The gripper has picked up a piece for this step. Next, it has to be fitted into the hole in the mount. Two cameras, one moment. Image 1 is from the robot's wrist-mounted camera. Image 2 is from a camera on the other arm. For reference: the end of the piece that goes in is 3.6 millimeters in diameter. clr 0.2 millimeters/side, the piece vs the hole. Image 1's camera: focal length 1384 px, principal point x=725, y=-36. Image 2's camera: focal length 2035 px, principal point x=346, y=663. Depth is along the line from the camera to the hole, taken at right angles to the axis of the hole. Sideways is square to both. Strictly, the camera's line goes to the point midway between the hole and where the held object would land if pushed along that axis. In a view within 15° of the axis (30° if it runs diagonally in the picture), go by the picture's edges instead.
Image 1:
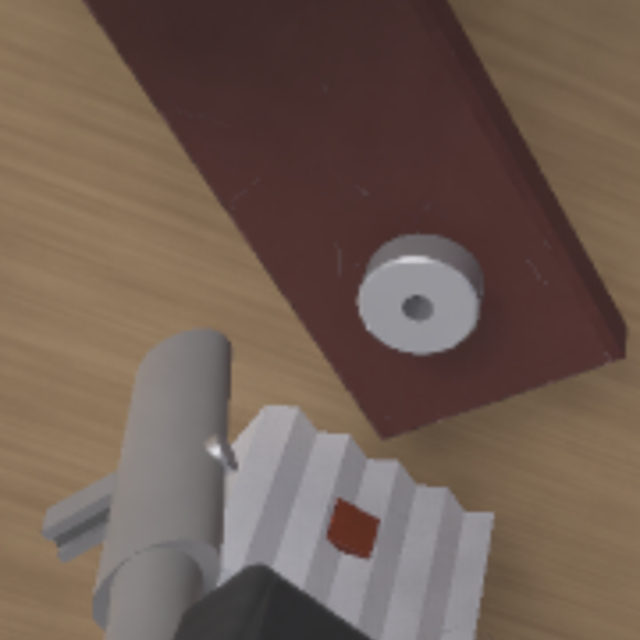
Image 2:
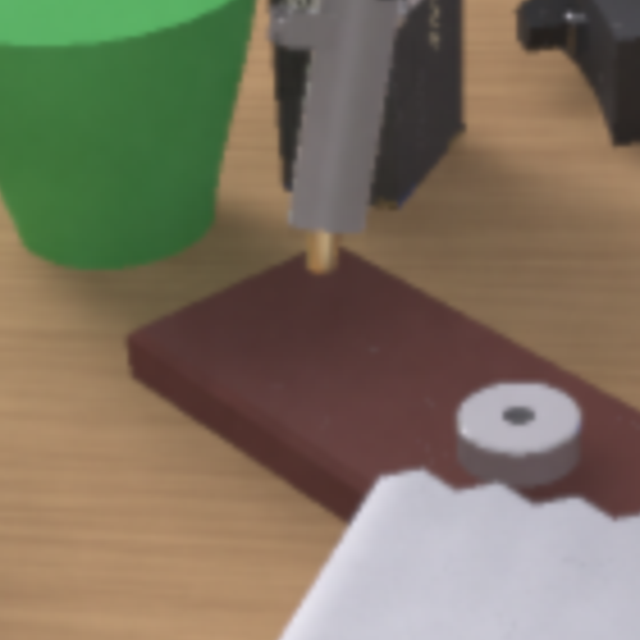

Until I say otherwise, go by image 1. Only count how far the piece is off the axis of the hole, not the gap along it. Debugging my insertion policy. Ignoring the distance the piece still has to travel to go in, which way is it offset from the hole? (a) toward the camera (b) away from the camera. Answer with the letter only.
a
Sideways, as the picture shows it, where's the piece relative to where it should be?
Too far left
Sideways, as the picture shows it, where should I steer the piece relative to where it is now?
Further right
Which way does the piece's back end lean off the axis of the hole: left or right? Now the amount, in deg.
10° right
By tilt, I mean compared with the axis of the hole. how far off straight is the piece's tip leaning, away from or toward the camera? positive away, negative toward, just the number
+20°
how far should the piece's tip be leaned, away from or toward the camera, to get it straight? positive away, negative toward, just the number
-20°
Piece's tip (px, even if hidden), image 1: x=187, y=343
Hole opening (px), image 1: x=418, y=308
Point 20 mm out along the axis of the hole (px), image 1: x=386, y=423
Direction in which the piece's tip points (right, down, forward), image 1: [-0.31, -0.17, 0.93]
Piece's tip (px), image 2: x=319, y=269
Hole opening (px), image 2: x=519, y=415
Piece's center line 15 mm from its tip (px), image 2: x=338, y=140
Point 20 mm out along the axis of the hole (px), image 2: x=519, y=270
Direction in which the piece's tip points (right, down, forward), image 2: [-0.15, 0.92, 0.37]
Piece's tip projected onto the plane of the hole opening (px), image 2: x=328, y=405
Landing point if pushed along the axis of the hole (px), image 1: x=237, y=239
